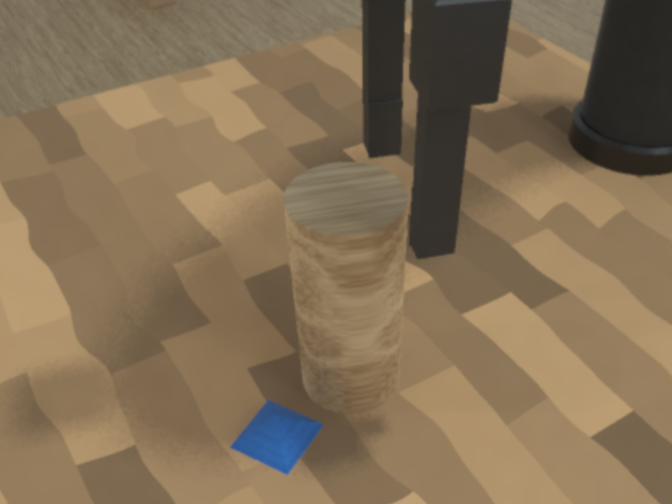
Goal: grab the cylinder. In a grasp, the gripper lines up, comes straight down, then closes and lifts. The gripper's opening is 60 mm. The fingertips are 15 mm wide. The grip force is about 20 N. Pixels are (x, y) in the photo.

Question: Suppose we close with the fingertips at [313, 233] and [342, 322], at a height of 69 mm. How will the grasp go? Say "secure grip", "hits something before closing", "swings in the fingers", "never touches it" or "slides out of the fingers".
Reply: secure grip
